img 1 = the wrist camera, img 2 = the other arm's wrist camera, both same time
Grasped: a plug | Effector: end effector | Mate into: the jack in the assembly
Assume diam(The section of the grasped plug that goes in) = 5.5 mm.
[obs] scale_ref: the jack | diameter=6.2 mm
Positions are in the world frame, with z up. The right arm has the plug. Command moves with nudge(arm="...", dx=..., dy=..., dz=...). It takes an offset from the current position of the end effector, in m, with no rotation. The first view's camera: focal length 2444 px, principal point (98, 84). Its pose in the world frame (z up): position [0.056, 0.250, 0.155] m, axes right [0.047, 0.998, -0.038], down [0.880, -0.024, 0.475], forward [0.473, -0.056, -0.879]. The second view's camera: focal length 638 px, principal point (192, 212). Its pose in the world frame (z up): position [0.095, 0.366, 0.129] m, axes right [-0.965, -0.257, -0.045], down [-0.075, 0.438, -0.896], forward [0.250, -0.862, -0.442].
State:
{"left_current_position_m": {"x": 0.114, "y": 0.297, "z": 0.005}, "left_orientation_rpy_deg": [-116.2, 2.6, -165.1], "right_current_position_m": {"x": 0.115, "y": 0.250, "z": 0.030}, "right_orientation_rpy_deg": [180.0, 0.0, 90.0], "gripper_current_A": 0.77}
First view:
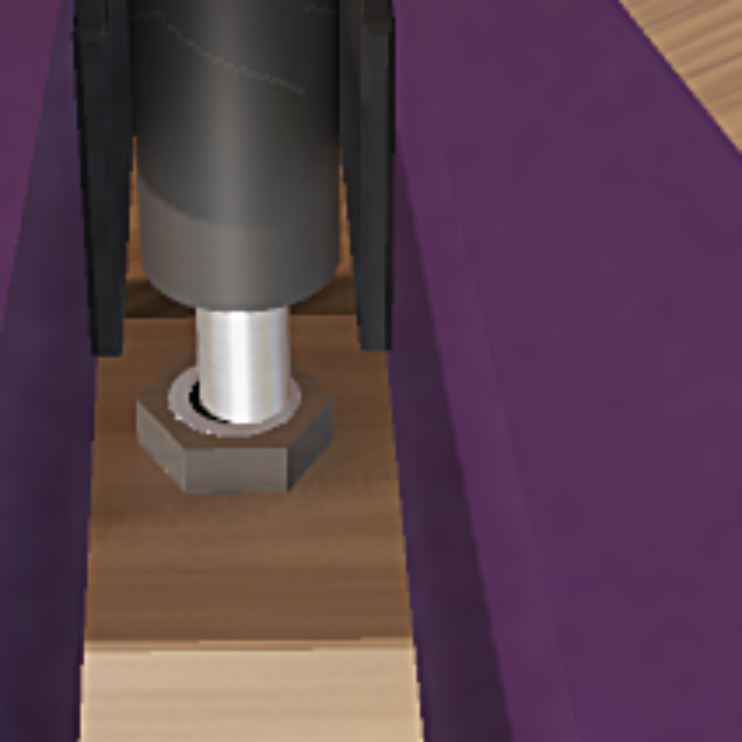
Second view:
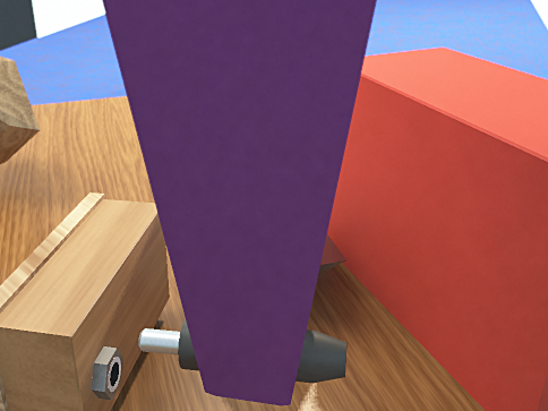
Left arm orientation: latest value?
[-116.2, 2.6, -165.1]

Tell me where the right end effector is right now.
{"x": 0.115, "y": 0.250, "z": 0.030}

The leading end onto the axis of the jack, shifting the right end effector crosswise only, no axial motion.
nudge(arm="right", dx=0.000, dy=-0.001, dz=-0.013)
